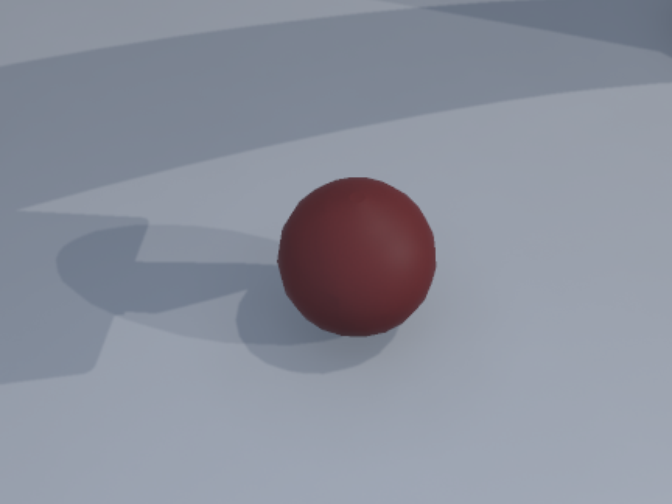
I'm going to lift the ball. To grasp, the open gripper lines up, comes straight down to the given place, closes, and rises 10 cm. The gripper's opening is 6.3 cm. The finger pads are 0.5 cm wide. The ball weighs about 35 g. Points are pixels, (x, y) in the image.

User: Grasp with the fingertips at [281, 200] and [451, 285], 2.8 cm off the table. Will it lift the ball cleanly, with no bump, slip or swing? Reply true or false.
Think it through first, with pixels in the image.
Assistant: Way in: clear.
The fingers overlap it by 2.0 cm from their tips.
Width at the pads: 4.5 cm
Once gripped, the pads press on it about 15° from head-on.
Weight: about 35 g
Center of mass: [357, 258], 0.4 cm horizontally from the middle of where it's gripped
The pads can hold that.
Answer: true
